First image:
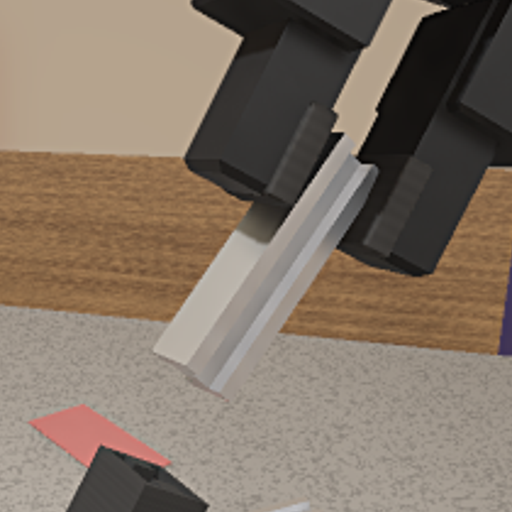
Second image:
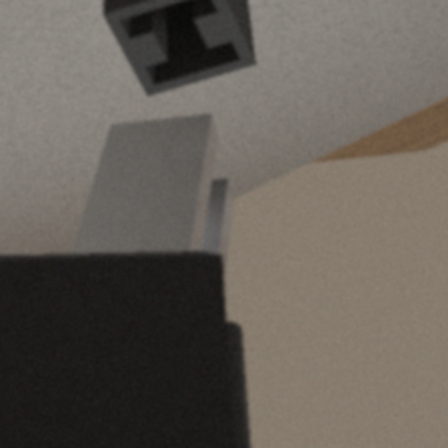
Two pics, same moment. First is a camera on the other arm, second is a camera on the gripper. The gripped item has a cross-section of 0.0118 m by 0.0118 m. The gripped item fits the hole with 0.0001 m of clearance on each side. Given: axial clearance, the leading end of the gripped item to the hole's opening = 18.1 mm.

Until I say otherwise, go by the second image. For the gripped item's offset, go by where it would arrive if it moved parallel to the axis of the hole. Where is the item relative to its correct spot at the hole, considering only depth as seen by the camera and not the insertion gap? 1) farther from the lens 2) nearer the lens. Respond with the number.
1
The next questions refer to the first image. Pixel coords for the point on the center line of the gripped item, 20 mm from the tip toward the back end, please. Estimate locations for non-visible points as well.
(253, 283)
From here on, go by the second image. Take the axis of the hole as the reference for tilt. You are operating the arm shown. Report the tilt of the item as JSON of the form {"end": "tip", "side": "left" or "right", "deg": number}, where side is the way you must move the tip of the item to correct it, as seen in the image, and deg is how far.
{"end": "tip", "side": "left", "deg": 9}
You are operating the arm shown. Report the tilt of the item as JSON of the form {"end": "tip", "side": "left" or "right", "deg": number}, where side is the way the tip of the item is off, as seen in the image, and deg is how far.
{"end": "tip", "side": "right", "deg": 9}
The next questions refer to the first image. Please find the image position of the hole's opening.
(153, 474)
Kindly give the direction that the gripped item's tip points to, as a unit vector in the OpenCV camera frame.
[-0.58, 0.81, -0.11]
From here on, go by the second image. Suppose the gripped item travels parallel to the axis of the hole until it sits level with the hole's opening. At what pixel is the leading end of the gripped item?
(169, 50)
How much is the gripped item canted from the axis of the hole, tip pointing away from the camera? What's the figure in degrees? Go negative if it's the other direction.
+11
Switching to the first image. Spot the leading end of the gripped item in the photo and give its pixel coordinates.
(190, 376)
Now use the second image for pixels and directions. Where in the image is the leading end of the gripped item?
(172, 162)
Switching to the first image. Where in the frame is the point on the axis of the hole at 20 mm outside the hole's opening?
(206, 372)
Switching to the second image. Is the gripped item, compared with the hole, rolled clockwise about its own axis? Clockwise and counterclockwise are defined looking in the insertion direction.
yes
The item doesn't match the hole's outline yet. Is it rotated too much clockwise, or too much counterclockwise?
It's rotated too much clockwise.
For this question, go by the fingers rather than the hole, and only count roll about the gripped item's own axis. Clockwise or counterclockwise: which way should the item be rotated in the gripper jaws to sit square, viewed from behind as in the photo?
Clockwise
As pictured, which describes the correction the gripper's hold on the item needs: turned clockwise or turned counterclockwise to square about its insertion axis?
It needs to be turned clockwise.
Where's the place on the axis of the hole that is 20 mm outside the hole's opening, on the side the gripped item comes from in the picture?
(185, 165)
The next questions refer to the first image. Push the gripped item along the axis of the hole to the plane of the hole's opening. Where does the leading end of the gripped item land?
(143, 467)
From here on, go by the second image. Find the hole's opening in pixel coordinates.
(180, 40)
